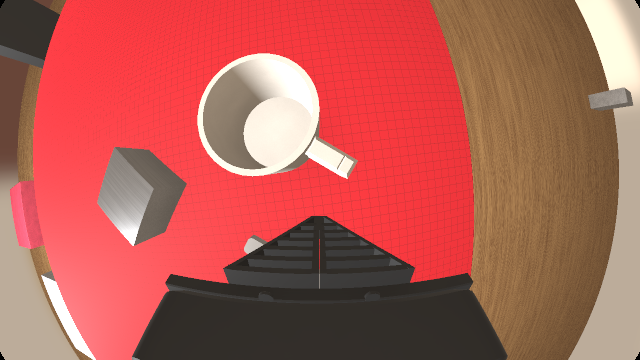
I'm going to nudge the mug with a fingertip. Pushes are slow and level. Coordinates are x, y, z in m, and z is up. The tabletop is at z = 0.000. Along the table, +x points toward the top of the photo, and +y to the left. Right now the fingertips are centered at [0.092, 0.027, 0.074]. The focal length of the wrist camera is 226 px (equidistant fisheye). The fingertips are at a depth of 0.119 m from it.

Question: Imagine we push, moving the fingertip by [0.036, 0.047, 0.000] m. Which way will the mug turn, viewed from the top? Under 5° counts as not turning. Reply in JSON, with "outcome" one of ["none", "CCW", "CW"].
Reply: {"outcome": "CW"}

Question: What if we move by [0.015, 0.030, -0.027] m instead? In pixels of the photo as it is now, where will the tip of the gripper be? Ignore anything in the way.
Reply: [272, 190]

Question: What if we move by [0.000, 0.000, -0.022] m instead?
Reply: [318, 215]
